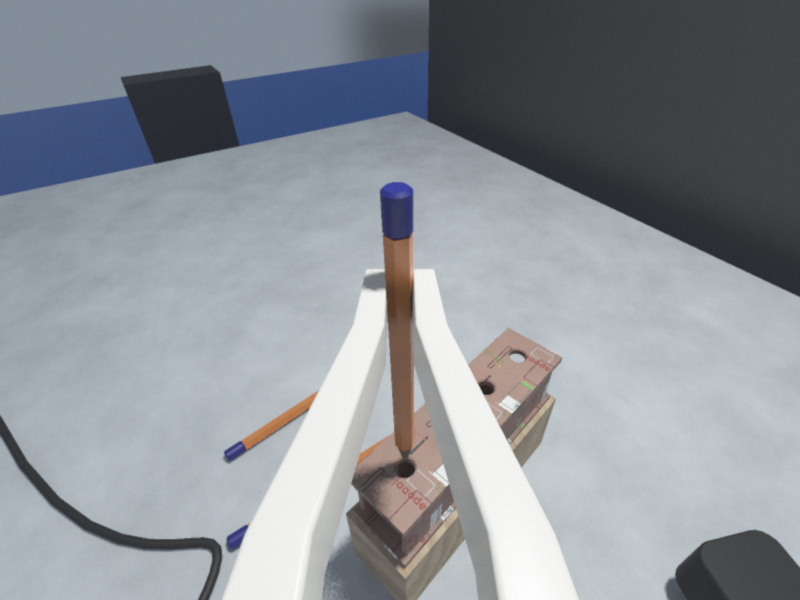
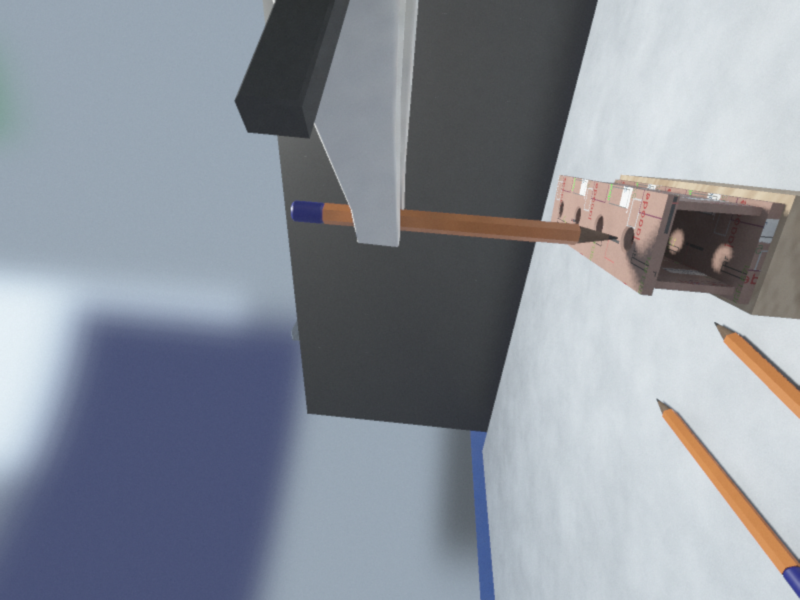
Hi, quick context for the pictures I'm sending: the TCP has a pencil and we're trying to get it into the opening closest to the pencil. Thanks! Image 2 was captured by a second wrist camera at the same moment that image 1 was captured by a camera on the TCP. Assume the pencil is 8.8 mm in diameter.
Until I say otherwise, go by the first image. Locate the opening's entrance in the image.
[404, 467]

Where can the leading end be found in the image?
[405, 462]

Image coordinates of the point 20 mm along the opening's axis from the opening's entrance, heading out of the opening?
[404, 443]

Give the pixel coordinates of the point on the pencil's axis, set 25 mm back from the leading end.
[404, 431]

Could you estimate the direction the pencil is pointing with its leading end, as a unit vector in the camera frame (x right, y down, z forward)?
[0.03, 0.77, 0.64]

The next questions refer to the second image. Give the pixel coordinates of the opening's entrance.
[627, 239]

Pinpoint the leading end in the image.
[617, 238]

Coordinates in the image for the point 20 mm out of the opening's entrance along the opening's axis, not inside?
[577, 234]

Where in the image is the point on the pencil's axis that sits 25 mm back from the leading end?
[556, 232]

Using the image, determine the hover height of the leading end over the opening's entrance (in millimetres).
3.7

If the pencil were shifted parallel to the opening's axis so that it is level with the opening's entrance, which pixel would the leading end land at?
[626, 238]

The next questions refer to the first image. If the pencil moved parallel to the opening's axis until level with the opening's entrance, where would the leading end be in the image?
[405, 466]

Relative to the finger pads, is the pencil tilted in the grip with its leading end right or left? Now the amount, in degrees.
1° right

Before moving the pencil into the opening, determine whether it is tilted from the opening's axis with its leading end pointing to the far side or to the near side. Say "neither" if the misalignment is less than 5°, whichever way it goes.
neither

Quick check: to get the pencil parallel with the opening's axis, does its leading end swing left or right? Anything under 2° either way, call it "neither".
neither

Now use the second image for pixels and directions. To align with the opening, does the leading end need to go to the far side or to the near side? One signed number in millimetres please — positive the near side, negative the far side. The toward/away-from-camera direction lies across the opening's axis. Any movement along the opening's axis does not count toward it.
0.4

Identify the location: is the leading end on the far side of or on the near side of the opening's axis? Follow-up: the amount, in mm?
0.4 mm to the far side
